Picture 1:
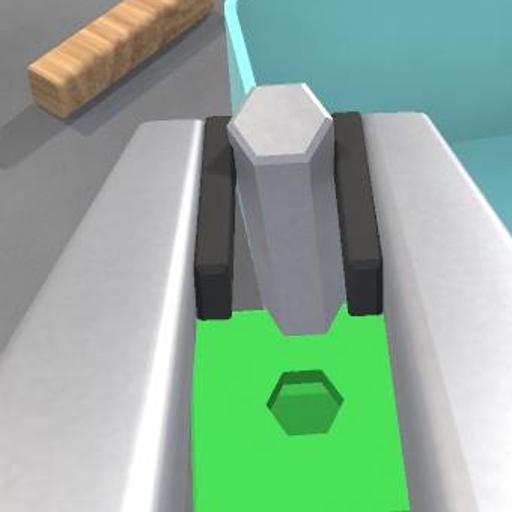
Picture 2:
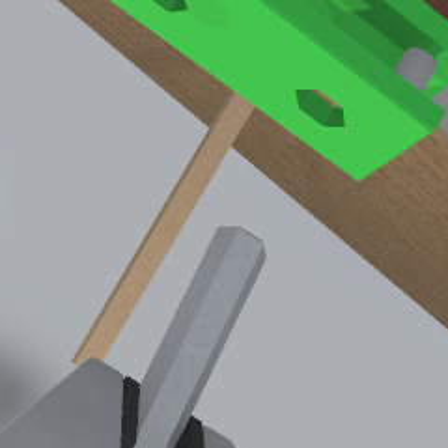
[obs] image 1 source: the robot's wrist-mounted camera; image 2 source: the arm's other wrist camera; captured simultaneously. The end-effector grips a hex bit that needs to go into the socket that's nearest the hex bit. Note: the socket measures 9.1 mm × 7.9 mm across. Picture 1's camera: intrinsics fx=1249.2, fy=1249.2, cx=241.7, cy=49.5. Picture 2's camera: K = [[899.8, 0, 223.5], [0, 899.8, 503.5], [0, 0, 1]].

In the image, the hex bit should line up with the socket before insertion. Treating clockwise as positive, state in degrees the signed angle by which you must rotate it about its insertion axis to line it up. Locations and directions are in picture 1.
-2.6°
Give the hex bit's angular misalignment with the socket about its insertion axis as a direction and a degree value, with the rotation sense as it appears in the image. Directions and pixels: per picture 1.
clockwise 2.6 deg
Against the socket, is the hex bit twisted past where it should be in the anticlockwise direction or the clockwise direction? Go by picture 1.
clockwise
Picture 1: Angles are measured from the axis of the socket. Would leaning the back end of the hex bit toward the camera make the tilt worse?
Yes
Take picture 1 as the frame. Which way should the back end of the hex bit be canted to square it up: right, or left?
It should be canted right.
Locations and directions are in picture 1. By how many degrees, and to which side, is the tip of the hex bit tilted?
2.7° to the right
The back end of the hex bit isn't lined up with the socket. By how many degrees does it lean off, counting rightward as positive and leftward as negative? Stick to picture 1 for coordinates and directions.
-2.7°
